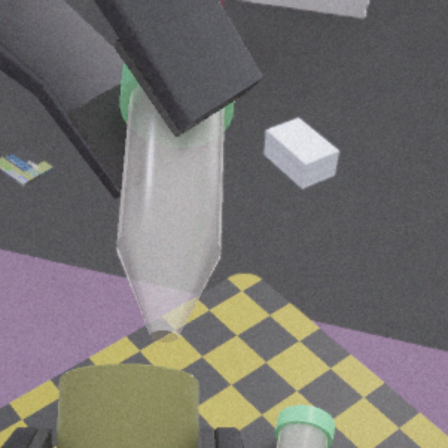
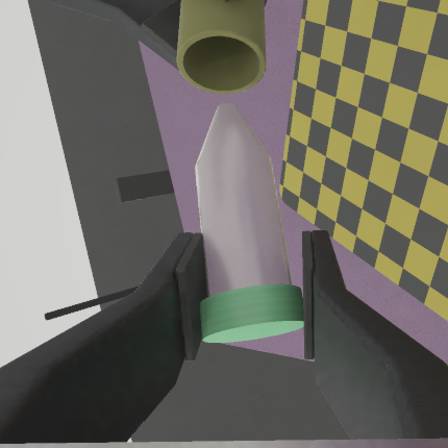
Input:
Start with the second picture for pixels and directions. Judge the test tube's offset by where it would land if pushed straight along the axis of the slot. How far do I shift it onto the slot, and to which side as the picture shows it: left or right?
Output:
1.4 mm to the left
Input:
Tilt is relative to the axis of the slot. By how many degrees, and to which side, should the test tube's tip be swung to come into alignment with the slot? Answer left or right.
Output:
7 degrees, right
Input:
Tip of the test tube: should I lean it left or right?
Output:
Right.
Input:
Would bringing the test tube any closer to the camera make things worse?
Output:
No
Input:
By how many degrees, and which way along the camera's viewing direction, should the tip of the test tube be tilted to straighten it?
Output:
5° away from the camera
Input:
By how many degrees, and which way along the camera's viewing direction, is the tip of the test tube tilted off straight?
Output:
5° toward the camera
